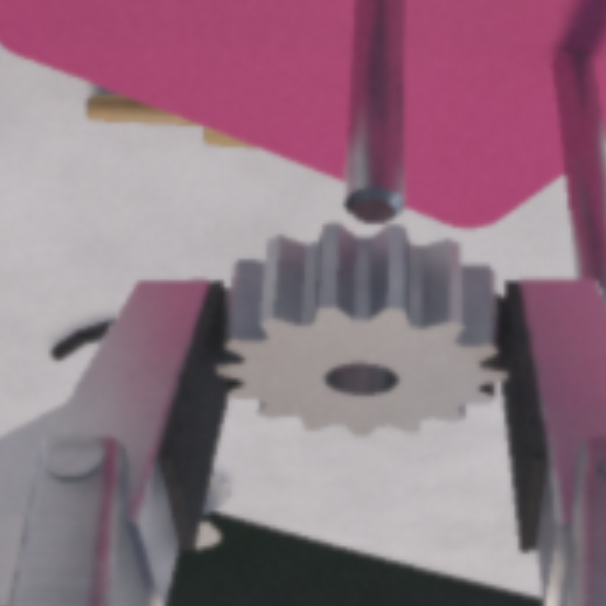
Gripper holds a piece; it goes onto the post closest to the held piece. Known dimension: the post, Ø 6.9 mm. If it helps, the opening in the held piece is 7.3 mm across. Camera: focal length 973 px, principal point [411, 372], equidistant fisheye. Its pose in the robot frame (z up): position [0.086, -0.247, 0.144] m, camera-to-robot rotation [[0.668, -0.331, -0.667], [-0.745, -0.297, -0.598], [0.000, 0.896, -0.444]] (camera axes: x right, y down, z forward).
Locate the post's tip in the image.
[374, 212]
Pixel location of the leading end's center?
[363, 301]
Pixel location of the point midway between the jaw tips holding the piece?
[365, 325]
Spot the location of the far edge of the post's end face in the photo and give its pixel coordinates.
[373, 224]
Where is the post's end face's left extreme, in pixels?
[351, 211]
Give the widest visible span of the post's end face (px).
44 px
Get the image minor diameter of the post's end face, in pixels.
26 px
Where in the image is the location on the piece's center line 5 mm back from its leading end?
[362, 345]
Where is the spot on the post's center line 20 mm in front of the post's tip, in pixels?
[370, 370]
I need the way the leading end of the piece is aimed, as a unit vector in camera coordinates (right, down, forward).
[0.00, -0.90, 0.44]
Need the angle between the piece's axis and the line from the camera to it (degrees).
60 degrees
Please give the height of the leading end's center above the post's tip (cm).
1.47 cm
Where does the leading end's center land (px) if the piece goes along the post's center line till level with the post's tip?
[367, 186]
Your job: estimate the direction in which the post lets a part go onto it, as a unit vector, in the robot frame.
[0.00, 0.00, -1.00]
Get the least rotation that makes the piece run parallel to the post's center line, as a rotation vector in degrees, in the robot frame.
[0, 0, 0]
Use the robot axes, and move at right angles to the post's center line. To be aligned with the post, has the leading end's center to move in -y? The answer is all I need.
Yes
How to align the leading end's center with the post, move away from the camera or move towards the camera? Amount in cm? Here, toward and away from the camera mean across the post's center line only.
Away, 0.48 cm
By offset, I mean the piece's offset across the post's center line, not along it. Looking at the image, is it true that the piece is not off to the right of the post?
Yes
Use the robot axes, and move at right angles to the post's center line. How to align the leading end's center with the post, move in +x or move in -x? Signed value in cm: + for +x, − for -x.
-0.32
